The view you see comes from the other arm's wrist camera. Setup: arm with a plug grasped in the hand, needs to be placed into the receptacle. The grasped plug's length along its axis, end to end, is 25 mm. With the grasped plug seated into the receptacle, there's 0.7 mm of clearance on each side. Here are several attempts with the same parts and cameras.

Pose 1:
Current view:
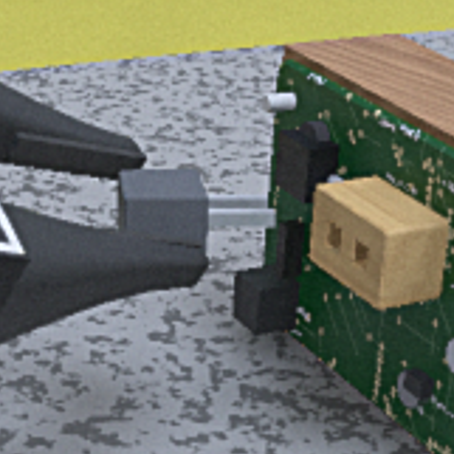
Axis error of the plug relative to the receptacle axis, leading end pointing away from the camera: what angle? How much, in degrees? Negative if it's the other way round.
-20
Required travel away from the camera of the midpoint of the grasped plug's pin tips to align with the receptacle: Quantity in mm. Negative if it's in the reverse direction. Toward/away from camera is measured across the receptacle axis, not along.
-5.5
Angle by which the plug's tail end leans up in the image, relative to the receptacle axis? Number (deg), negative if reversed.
9
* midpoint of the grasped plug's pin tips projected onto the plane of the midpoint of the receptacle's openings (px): (321, 202)

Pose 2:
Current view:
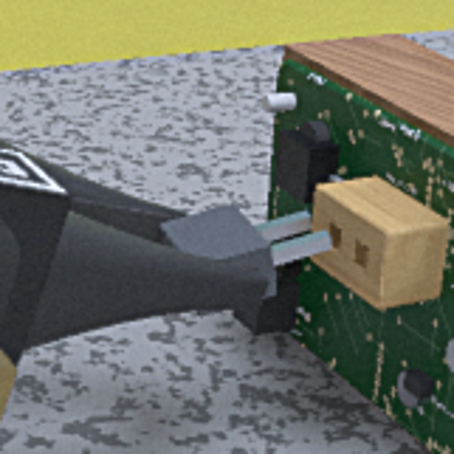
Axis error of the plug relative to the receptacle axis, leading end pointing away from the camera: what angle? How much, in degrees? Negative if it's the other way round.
-14
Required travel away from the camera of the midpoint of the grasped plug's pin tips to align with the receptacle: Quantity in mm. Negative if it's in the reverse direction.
-3.0
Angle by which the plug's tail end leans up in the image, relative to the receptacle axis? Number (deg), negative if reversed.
-6
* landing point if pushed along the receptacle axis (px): (333, 227)

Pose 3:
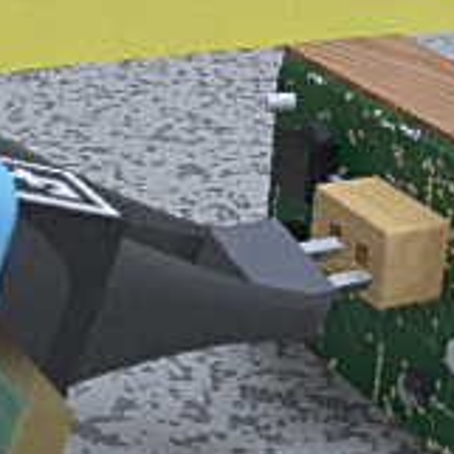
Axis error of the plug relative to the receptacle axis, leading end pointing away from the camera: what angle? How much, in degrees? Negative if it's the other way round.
9
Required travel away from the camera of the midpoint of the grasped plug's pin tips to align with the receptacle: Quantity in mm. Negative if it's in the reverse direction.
6.1
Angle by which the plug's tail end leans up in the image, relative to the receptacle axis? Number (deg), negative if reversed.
-1
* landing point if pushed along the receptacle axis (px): (368, 259)

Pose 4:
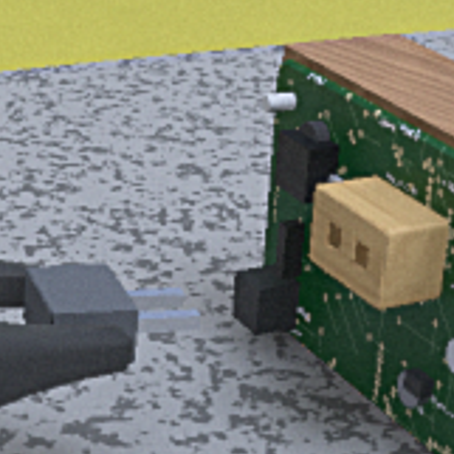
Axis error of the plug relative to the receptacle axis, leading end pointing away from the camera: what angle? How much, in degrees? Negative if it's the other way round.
-7
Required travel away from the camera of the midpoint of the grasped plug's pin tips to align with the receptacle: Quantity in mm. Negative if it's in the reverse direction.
-2.1
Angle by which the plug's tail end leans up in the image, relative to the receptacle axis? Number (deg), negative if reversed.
7
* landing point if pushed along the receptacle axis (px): (345, 280)

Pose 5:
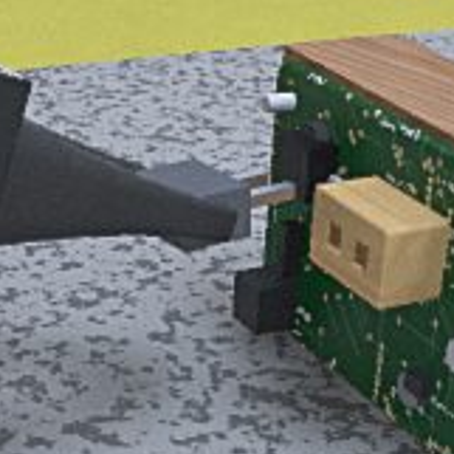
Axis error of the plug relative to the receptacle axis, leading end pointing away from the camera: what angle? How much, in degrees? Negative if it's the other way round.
3
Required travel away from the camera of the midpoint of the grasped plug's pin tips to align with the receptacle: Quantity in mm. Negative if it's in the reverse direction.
-18.1
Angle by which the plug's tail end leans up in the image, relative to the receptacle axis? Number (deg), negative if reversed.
-4
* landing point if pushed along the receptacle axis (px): (280, 183)

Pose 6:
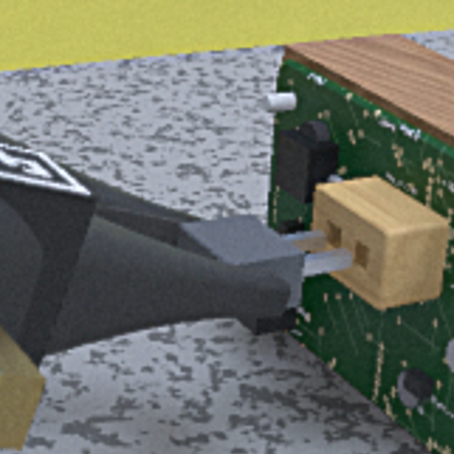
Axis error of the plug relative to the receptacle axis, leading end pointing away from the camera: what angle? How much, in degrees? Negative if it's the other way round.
0
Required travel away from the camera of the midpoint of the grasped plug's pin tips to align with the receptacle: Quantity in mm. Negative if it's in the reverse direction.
0.0
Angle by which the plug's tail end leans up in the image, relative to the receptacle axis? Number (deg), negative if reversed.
0
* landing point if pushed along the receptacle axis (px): (346, 246)

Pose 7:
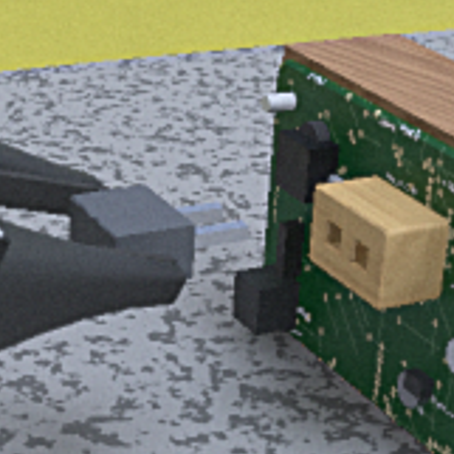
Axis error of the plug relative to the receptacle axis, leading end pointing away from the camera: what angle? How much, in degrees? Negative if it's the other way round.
0
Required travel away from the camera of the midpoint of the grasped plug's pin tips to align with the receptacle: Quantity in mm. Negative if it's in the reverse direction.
-1.1
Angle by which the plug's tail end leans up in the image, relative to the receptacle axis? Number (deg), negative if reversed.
0
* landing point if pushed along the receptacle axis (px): (335, 204)

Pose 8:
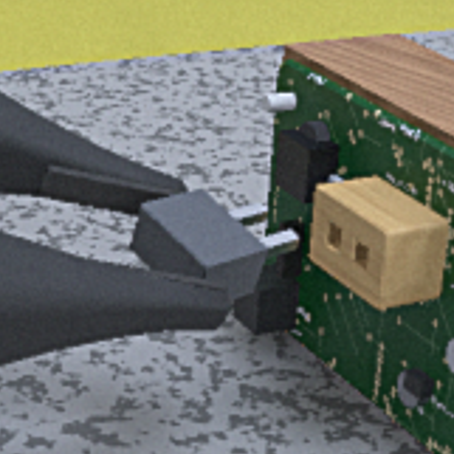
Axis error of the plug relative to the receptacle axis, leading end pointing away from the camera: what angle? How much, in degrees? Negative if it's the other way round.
13
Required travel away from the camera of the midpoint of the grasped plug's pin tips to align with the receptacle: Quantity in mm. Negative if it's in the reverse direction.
-9.2
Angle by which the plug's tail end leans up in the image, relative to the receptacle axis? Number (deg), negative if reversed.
-5
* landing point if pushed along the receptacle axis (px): (312, 219)
